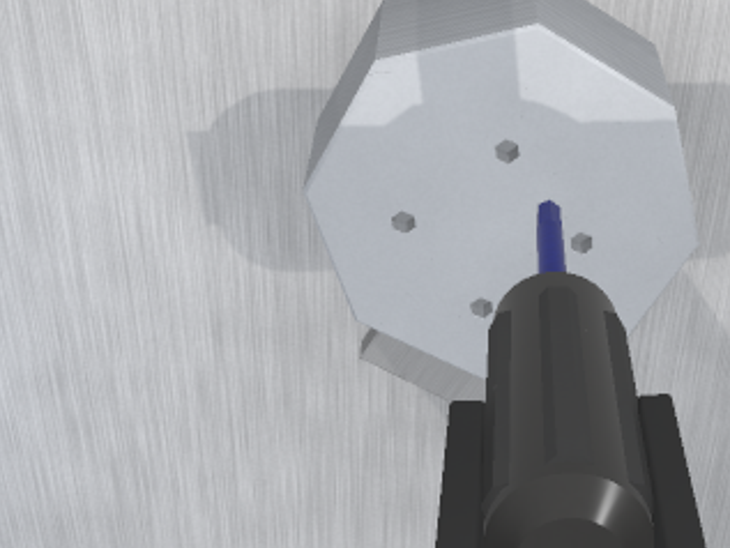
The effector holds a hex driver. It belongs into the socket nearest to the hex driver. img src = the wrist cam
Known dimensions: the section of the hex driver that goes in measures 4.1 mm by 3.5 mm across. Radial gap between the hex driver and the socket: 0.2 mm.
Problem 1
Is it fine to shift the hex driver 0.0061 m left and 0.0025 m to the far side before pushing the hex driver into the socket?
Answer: No. Tilt the hex driver's tail end 9 degrees to the far side, pivoting on its tip. Turn it 14 degrees counterclockwise, as seen from its tail end. Then make that move, and guide it straight in.

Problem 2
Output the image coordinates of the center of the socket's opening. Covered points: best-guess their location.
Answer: (507, 152)

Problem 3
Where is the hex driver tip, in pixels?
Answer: (548, 211)

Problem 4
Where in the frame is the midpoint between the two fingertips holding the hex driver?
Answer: (562, 443)

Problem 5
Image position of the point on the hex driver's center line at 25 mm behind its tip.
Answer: (551, 268)

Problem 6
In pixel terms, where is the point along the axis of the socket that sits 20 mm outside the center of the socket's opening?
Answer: (510, 204)

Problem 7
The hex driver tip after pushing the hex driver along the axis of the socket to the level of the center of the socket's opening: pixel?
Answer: (540, 136)

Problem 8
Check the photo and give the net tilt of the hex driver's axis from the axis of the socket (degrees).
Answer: 9
